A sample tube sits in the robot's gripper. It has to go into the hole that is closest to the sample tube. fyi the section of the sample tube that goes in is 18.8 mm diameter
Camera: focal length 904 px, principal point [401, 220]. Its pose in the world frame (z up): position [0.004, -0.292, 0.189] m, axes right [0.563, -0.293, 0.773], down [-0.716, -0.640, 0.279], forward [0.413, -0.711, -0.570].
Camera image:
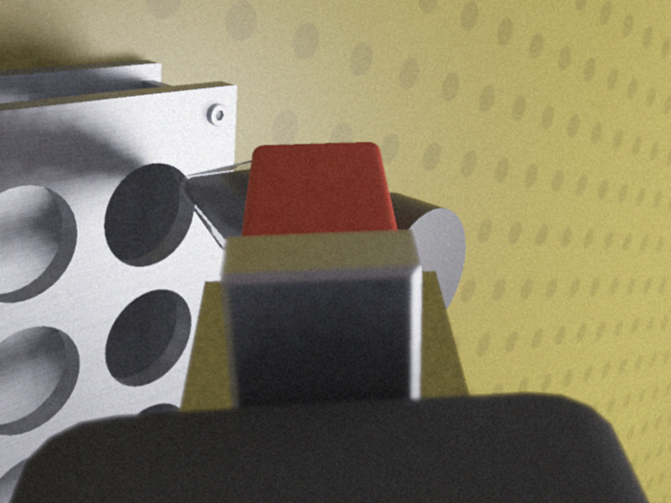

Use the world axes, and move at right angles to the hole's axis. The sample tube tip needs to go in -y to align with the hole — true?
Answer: yes
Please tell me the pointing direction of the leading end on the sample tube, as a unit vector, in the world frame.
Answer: [-0.02, 0.02, -1.00]
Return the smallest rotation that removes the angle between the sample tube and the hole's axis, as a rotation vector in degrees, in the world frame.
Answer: [-1, -1, 0]
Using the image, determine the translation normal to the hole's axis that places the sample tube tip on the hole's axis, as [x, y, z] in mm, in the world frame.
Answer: [-7.5, -3.8, 0.0]
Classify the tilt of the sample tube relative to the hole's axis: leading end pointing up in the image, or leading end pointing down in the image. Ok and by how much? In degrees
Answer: down, 1 degree
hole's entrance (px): [151, 215]
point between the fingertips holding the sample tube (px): [319, 225]
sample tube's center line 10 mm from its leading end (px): [224, 198]
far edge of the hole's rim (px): [189, 230]
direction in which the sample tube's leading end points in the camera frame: [-0.79, -0.27, 0.55]
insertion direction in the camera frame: [-0.77, -0.28, 0.57]
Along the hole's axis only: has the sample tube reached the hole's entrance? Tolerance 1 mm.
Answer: no
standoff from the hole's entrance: 7.0 mm
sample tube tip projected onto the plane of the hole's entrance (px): [167, 176]
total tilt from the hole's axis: 2 degrees
